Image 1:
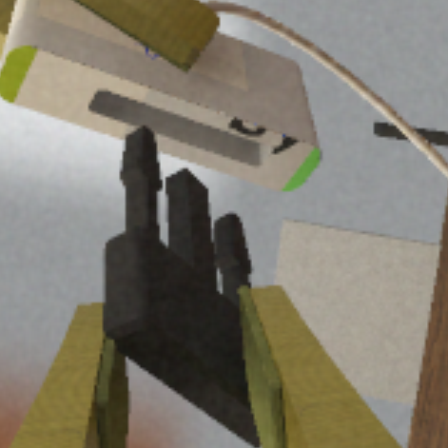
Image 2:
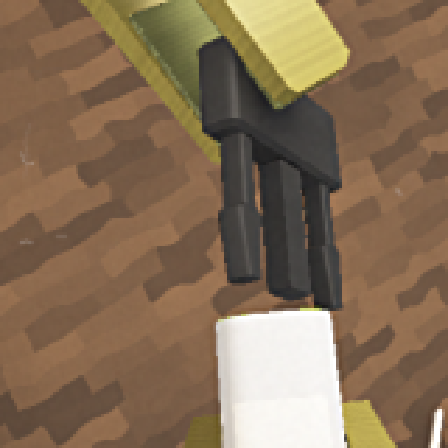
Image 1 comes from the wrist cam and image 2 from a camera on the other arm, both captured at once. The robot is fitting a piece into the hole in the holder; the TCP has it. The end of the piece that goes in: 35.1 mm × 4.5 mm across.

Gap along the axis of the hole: 10 mm
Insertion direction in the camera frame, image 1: [-0.02, -0.59, 0.81]

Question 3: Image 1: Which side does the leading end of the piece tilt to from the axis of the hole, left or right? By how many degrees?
Left, 2 deg

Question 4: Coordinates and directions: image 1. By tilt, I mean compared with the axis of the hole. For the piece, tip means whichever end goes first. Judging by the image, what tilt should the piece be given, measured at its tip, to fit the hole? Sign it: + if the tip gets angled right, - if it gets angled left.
2°

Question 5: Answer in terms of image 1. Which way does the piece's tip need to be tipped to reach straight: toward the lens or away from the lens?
Away from the lens, by 2°.

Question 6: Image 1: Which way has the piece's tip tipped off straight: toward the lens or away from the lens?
Toward the lens, by 2°.
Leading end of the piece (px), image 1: (186, 180)
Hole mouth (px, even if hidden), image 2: (274, 354)
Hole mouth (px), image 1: (182, 129)
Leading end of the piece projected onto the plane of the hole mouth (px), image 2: (295, 354)

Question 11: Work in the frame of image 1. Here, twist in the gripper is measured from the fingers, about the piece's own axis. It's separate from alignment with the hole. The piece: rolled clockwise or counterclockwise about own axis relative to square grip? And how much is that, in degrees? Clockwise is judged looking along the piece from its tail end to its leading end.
Counterclockwise, 32 deg
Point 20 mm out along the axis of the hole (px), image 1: (186, 209)
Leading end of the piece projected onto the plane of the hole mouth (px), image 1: (184, 144)

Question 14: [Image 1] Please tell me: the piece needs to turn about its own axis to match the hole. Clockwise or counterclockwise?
Counterclockwise

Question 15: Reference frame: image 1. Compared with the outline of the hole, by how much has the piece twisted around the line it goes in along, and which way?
Clockwise, 30°.
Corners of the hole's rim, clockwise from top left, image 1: (98, 87), (274, 148), (259, 168), (86, 110)

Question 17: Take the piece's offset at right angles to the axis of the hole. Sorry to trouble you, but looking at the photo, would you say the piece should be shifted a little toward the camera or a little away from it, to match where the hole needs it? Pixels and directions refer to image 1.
toward

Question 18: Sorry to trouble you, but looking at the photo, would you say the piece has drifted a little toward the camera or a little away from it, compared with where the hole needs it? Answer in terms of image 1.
away
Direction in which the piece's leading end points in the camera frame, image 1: [-0.05, -0.61, 0.79]
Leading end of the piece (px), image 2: (290, 296)
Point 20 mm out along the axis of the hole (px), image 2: (264, 233)
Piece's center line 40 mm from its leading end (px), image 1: (203, 390)
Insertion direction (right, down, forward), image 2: [0.09, 0.93, -0.36]
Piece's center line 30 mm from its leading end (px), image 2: (276, 133)

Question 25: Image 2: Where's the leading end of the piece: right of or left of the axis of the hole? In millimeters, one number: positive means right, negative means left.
+3

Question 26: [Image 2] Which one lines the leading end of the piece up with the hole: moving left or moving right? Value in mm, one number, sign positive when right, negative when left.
-3
